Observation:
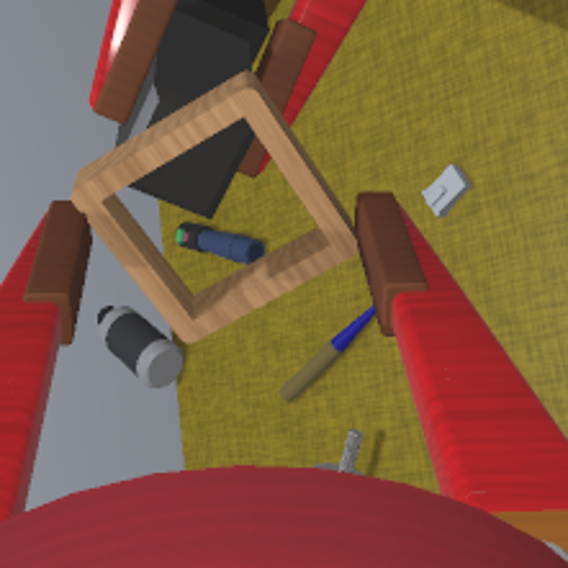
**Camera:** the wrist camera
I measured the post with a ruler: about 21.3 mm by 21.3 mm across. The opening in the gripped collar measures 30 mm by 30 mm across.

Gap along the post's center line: 1.3 mm
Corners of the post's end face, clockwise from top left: (158, 100), (245, 137), (206, 213), (122, 179)
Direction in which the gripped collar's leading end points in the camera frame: [-0.02, -0.42, 0.91]
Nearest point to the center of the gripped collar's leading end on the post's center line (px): (183, 161)
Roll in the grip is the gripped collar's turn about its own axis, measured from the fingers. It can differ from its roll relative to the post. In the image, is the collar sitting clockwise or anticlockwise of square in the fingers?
anticlockwise
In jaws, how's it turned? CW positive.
-31°
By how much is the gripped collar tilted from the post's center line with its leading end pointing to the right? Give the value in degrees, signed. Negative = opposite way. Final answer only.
0
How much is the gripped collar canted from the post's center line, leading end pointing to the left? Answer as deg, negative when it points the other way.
0
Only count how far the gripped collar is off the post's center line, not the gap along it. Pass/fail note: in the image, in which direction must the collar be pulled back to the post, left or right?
Left
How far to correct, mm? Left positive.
6.2 mm
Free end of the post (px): (183, 158)
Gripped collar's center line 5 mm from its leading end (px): (217, 213)
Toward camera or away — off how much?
8.1 mm away from the camera.
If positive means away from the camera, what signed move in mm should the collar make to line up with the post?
-8.1 mm
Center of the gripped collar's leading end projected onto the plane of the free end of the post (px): (216, 197)
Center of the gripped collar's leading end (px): (216, 200)
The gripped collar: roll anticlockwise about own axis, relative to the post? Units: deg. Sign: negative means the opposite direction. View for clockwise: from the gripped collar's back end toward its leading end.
-33
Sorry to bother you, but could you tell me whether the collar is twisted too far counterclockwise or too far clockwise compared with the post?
Clockwise
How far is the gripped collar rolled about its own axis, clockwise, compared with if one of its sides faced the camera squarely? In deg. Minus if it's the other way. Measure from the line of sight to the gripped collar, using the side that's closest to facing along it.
-31
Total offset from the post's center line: 10.2 mm
